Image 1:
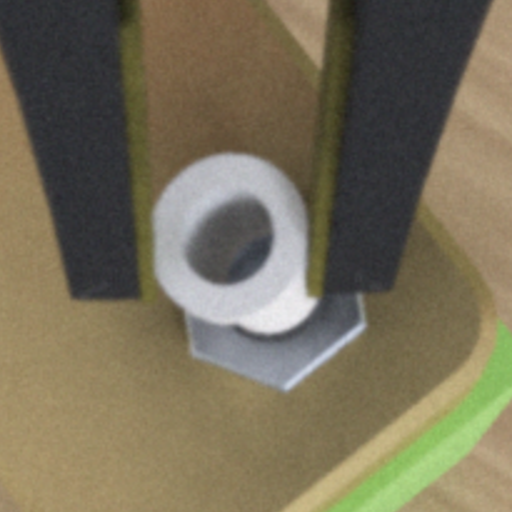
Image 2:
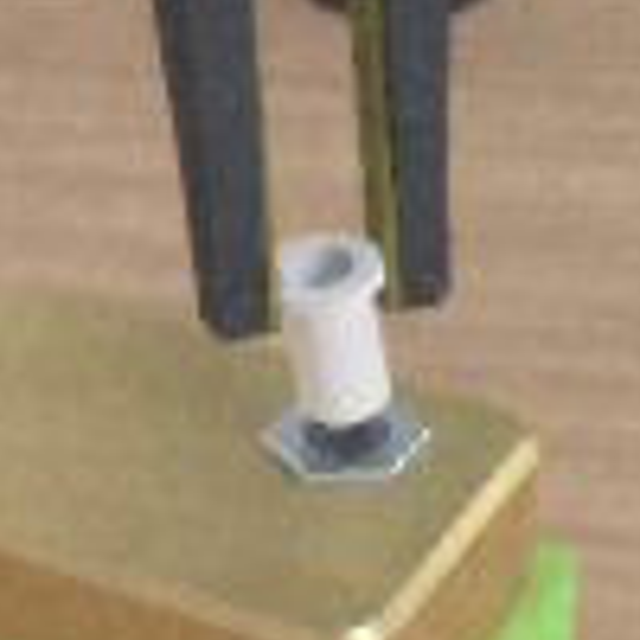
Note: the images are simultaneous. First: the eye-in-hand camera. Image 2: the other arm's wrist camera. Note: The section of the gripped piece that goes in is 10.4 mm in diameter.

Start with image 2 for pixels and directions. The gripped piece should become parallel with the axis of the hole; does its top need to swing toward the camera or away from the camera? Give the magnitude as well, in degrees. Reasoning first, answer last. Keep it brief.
If it were straight, the gripped piece would be seen about 57° from end-on
It's seen about 54° from end-on
Its top leans 57 - 54 = 3° toward the camera, so its bottom points away from the camera
So: 3 degrees away
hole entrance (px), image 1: [270, 288]
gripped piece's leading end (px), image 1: [269, 278]
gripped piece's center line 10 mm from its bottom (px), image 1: [247, 256]
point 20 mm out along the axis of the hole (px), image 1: [259, 245]
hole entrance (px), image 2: [345, 430]
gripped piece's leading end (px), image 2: [345, 397]
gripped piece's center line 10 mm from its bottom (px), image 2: [331, 327]
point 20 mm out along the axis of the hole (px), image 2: [342, 282]
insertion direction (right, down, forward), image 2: [0.07, 0.85, 0.51]
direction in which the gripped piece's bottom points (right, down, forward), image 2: [0.21, 0.82, 0.54]
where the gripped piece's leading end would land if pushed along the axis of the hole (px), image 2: [345, 429]
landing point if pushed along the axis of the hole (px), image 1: [271, 287]
